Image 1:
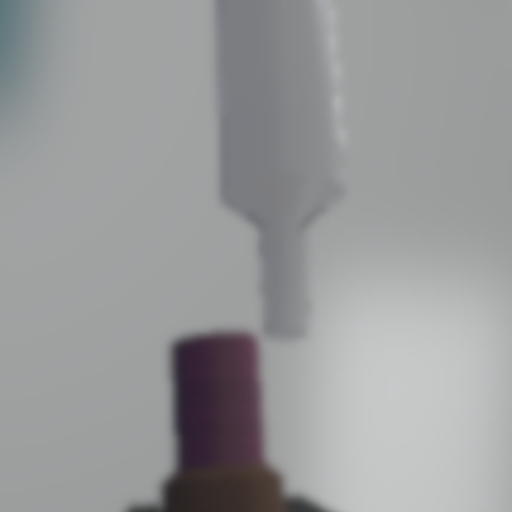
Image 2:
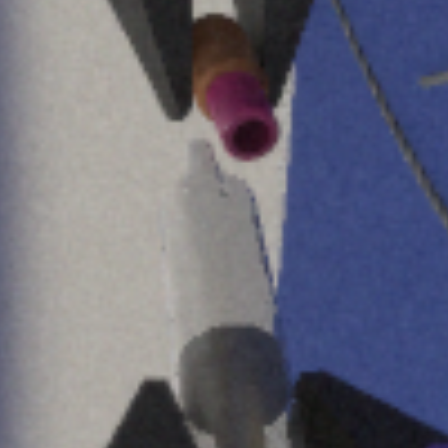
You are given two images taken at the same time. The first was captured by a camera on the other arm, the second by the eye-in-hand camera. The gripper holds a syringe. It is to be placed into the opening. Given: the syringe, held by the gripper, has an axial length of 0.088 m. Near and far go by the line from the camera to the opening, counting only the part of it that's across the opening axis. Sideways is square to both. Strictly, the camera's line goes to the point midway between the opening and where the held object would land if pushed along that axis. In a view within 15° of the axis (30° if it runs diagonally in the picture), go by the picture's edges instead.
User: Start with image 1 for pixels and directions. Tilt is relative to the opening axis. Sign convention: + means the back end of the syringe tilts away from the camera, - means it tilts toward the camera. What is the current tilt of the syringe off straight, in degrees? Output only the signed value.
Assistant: +3.3
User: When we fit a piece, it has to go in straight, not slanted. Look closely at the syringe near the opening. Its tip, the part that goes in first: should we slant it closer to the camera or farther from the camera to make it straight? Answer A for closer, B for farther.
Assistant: B
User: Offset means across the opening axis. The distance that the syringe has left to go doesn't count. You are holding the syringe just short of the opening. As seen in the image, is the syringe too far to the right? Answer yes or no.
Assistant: Yes
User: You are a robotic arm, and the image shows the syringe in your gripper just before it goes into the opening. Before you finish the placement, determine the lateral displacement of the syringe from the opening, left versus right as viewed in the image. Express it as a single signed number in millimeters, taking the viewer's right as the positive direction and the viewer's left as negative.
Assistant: +7 mm
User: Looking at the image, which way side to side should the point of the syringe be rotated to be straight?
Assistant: Right
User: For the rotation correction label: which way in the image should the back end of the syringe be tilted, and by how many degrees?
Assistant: Left, 3.8°
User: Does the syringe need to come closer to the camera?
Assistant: Yes.
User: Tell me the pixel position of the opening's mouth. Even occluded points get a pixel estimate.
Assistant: (213, 339)
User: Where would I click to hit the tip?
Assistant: (285, 335)
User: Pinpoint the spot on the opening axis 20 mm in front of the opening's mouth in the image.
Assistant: (199, 139)
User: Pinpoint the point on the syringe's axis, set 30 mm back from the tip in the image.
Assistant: (276, 57)
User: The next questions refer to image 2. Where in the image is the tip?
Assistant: (197, 150)
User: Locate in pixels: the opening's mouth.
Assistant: (251, 136)
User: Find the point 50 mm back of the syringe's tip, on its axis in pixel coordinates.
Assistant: (235, 406)
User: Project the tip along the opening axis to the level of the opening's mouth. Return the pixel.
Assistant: (197, 149)
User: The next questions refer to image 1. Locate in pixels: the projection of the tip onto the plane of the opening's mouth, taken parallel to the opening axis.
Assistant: (286, 338)
